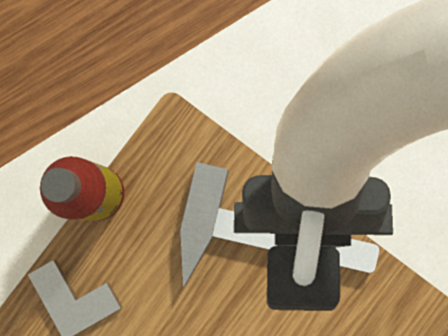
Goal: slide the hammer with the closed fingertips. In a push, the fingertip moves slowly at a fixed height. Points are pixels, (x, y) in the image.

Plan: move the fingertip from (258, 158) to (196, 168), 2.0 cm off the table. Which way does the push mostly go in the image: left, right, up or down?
left

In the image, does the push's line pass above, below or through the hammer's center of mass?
Above it

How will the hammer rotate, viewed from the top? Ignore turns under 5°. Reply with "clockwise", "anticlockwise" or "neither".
anticlockwise
